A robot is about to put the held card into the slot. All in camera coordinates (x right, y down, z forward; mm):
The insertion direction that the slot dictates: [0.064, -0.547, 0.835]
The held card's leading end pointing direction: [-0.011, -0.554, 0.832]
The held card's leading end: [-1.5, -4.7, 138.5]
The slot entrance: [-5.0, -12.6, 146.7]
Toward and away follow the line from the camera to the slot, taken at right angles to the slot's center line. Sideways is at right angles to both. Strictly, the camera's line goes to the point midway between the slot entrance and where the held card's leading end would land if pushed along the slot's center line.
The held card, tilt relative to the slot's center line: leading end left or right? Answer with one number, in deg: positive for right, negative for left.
-4
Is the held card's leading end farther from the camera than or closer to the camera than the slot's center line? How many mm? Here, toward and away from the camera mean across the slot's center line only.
farther, 1.4 mm
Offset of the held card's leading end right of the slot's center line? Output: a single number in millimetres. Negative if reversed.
4.6
